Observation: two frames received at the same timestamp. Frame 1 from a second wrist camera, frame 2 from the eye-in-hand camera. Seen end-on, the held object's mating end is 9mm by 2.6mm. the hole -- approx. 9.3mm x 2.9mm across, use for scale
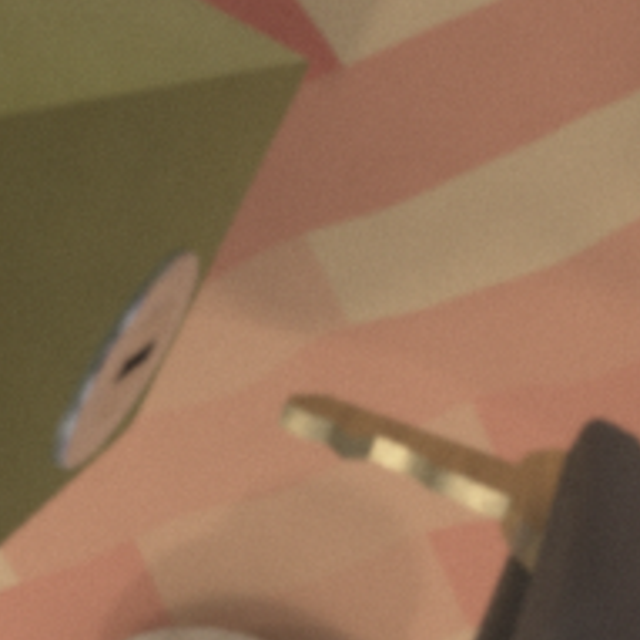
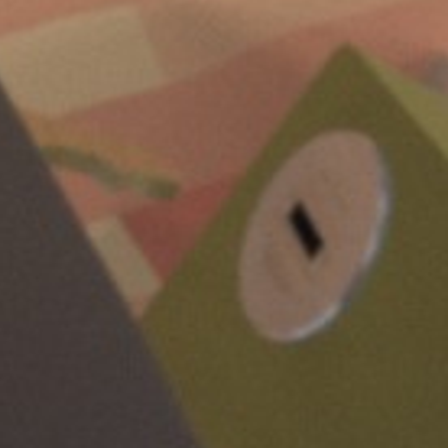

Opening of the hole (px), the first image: [135, 360]
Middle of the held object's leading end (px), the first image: [284, 409]
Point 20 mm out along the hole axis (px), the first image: [311, 451]
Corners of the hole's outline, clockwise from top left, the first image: [123, 362], [157, 336], [146, 359], [111, 386]
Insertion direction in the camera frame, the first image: [-0.87, -0.48, -0.12]
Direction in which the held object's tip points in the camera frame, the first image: [-0.94, -0.35, -0.05]
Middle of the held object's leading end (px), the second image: [174, 186]
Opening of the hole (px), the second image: [305, 230]
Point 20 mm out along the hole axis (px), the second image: [154, 149]
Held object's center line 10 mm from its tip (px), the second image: [91, 159]
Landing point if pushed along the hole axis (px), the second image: [291, 248]
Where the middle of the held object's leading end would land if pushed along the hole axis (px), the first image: [146, 337]
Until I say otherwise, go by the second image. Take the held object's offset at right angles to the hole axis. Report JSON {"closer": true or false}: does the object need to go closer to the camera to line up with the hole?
{"closer": true}
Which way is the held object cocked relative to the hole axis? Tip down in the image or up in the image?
Up
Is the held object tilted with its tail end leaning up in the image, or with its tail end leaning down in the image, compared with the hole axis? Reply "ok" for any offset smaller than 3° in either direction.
Down
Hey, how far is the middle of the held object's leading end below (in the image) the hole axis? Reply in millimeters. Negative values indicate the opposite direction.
+3
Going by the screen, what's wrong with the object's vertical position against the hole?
It's low
